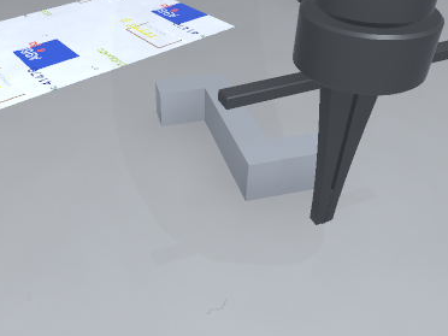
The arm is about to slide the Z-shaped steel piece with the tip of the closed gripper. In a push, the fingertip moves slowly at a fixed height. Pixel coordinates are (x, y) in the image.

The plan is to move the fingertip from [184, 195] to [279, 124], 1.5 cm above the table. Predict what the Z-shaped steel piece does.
It slides, and turns counterclockwise by about 45° (seen from above).
